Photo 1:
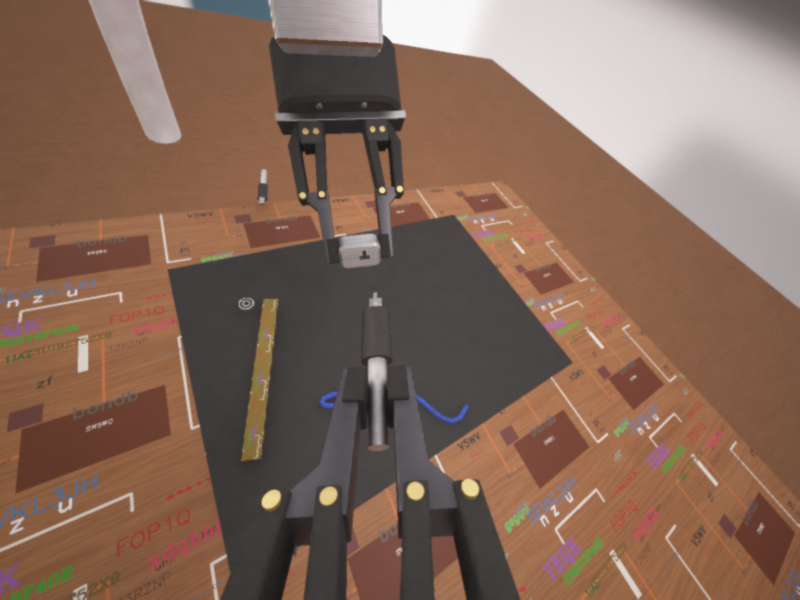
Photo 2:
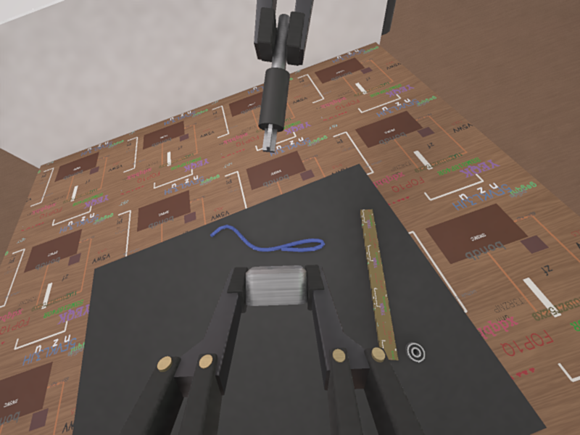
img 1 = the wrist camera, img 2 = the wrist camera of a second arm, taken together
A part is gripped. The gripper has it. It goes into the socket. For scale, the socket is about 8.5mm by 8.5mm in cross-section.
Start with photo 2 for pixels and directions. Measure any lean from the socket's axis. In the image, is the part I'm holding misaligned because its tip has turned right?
No

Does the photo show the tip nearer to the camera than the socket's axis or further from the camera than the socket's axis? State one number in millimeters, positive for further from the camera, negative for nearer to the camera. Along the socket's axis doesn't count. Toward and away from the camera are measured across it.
-9.4

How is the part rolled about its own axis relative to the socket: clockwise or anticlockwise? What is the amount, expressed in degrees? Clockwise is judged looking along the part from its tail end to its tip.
Can't tell exactly from this view: probably between 8° clockwise and 22° anticlockwise. I'd look again from closer, or from another side.

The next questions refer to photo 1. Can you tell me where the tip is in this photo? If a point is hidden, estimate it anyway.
x=375, y=297

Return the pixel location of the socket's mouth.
x=364, y=255

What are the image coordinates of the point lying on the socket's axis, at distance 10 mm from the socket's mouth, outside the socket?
x=365, y=261

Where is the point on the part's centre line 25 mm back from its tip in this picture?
x=376, y=324

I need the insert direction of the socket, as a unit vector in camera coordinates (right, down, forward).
[-0.21, -0.62, 0.76]

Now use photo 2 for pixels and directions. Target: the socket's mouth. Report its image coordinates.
x=270, y=268

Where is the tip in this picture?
x=268, y=149

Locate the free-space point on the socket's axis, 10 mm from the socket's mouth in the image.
x=270, y=251

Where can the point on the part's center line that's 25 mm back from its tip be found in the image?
x=273, y=111

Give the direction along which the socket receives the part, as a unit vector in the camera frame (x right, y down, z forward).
[0.03, 0.99, -0.13]

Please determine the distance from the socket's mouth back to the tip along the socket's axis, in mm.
70.2

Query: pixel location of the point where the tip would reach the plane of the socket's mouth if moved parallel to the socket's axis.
x=270, y=269

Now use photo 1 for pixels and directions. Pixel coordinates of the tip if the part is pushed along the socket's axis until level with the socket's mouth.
x=363, y=245
